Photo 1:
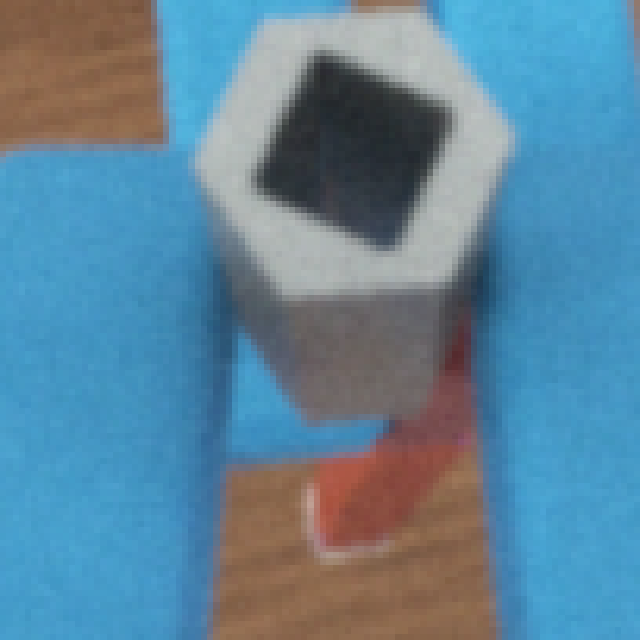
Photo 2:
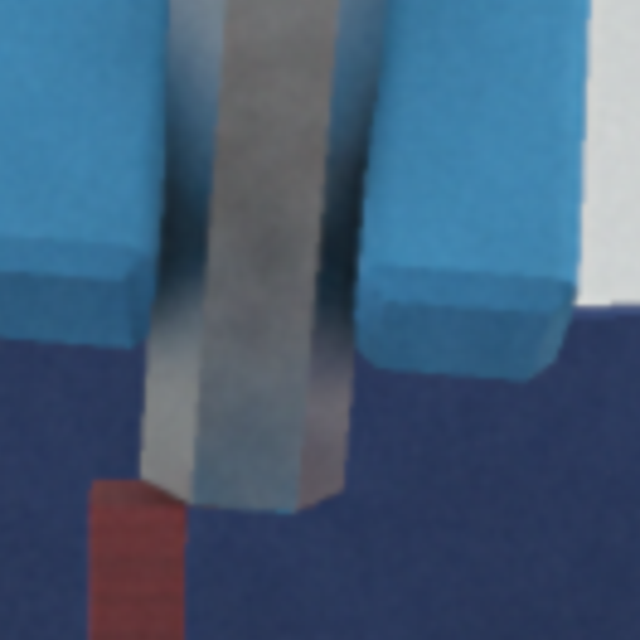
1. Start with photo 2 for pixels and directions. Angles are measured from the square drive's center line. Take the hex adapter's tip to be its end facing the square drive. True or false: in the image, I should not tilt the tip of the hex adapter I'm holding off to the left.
True
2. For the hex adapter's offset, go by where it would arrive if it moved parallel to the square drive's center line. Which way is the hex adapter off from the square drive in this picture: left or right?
right
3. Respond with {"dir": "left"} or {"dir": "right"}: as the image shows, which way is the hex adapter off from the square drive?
{"dir": "right"}
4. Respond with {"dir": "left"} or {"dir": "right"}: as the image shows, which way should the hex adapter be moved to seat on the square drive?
{"dir": "left"}
